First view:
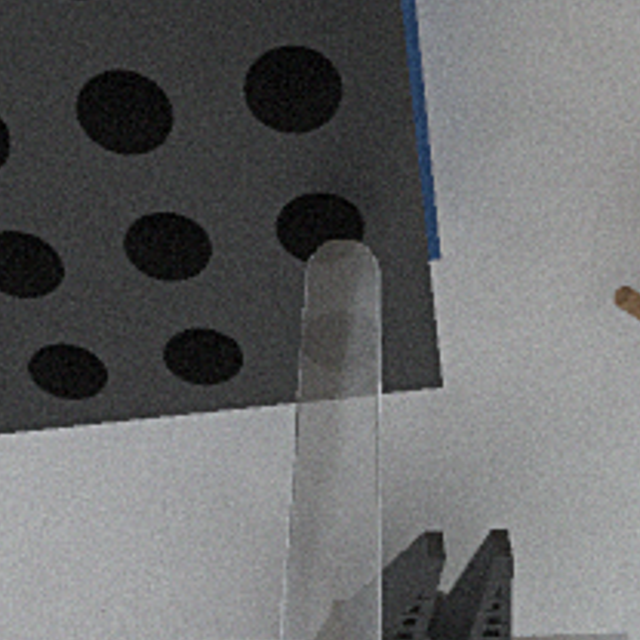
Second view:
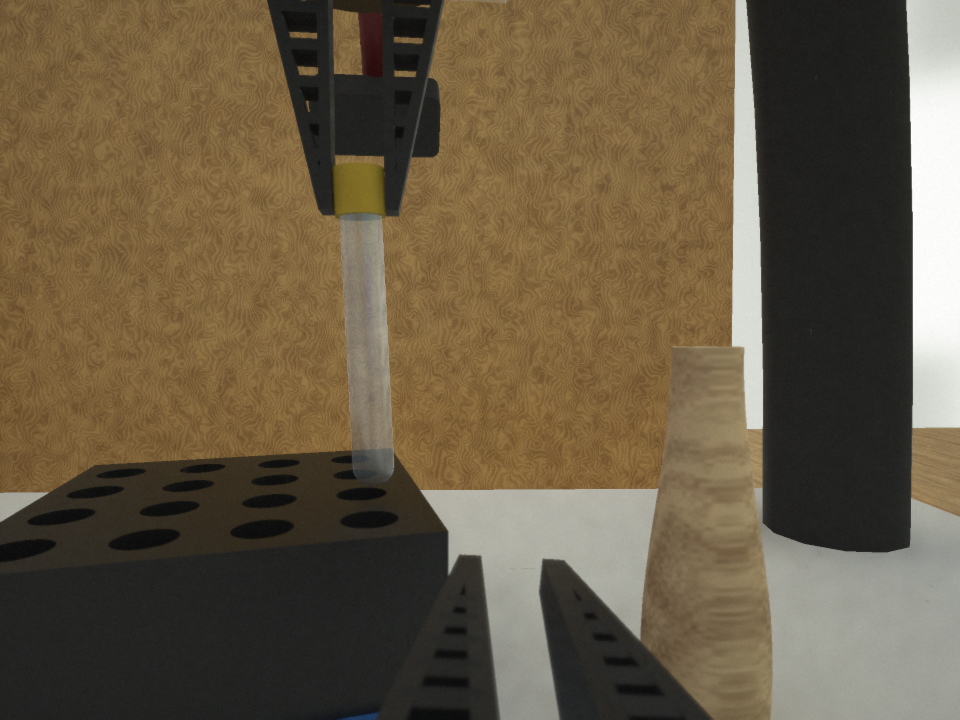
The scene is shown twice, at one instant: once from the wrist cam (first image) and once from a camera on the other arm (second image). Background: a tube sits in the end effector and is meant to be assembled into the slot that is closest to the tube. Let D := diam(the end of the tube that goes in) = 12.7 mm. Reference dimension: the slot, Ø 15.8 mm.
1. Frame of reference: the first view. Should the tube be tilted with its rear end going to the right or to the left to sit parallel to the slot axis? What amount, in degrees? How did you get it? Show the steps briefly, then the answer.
Tip at (344, 253)
50 mm back along its center line: (336, 476)
If it were straight, that would be at (348, 472)
The difference has a component of 12.1 px to the left
At about 7.08 px/mm, that's 12.1 / 7.08 = 1.7 mm
Its rear end leans asin(1.7 / 50) = 2° that way, so its tip points to the right
Answer: Right, 2°
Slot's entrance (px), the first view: (320, 228)
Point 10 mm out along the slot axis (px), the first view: (319, 264)
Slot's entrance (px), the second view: (361, 493)
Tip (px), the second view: (374, 485)
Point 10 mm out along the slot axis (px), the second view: (361, 462)
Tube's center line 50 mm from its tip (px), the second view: (366, 325)
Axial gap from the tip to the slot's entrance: 3.3 mm
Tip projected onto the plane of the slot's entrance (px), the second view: (374, 495)
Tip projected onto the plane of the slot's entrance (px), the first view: (343, 241)
